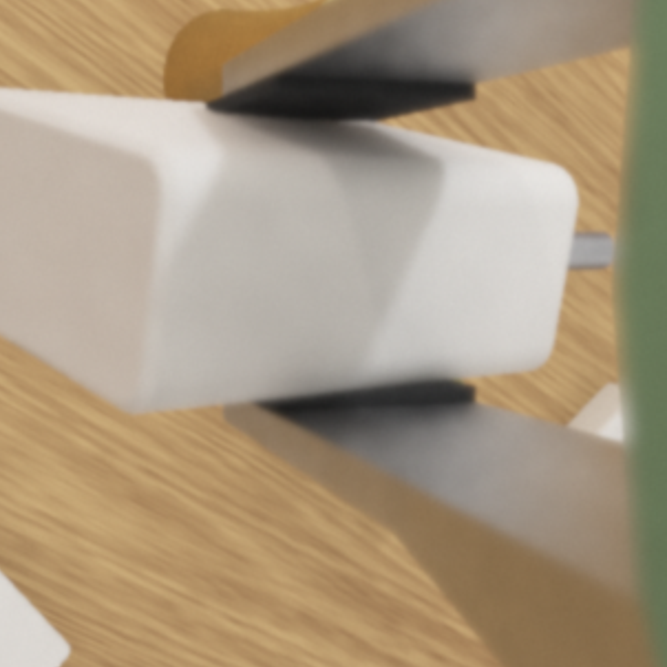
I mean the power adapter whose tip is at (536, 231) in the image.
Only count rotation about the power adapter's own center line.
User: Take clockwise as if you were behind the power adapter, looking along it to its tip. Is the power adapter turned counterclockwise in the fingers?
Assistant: No
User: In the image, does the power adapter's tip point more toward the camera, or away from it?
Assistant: Away
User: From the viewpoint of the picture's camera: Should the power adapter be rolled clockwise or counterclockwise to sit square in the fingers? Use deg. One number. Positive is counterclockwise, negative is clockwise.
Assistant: 13
